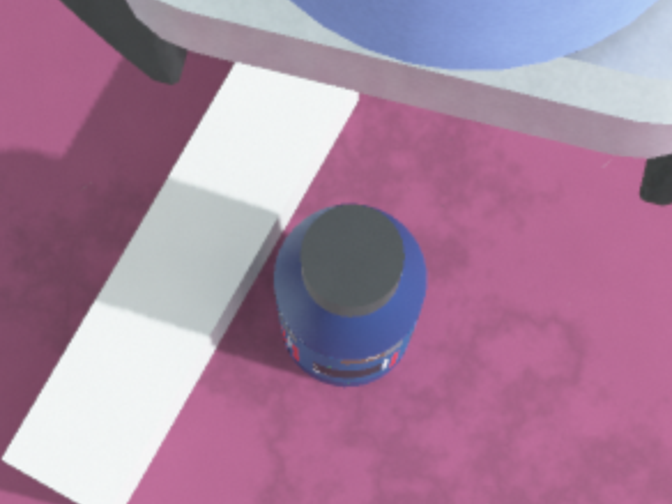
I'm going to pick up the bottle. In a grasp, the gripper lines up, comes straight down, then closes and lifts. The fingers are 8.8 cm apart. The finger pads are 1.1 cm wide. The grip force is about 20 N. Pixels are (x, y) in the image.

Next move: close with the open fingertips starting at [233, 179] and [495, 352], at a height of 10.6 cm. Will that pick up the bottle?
Yes.
